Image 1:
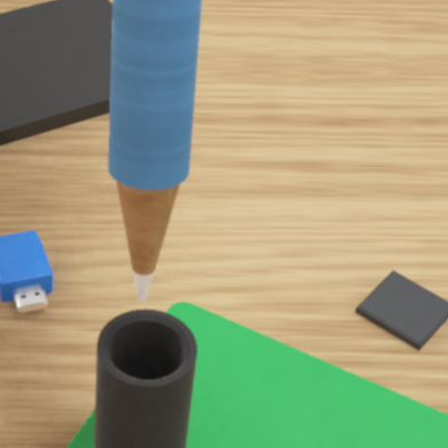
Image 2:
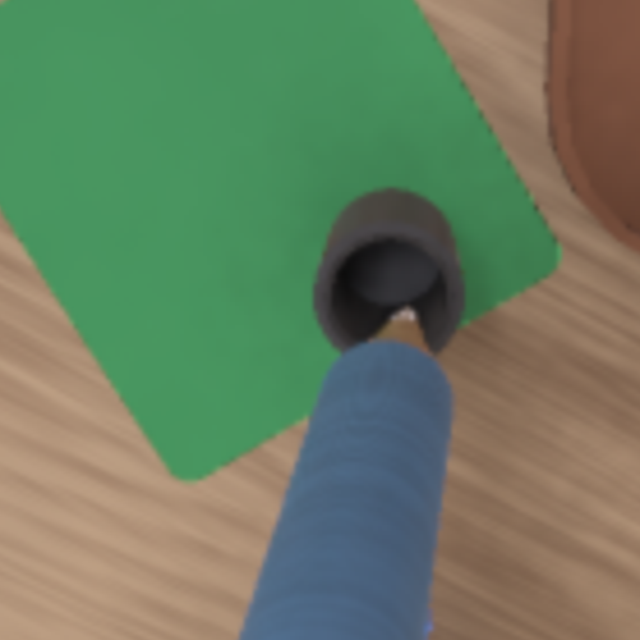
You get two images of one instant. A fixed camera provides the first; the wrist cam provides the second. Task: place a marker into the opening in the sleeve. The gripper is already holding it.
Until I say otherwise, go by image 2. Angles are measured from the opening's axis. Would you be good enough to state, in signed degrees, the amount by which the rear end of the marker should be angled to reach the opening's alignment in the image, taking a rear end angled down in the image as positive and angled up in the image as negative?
-8°
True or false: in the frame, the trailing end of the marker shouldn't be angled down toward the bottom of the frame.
True
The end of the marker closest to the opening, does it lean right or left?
It leans right.
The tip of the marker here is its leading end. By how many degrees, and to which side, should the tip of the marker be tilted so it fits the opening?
5° to the left
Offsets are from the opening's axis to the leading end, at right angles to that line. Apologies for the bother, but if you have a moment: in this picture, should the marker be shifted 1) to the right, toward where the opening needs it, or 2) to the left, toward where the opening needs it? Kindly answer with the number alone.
2
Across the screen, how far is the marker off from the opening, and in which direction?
2.5 mm to the right
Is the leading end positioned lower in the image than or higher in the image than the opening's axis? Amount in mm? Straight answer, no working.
higher, 0.6 mm
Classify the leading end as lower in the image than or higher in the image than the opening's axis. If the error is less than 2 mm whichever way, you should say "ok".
ok
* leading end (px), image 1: [142, 299]
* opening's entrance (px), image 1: [147, 346]
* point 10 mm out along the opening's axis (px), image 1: [149, 313]
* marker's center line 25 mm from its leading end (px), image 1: [147, 191]
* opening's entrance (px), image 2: [389, 296]
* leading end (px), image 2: [407, 314]
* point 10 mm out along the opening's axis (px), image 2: [388, 310]
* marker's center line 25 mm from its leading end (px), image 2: [390, 387]
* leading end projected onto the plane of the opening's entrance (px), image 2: [407, 292]
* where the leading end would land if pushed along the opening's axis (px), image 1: [138, 352]
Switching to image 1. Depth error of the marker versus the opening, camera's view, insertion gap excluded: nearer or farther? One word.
nearer
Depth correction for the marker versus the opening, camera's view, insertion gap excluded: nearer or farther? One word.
farther
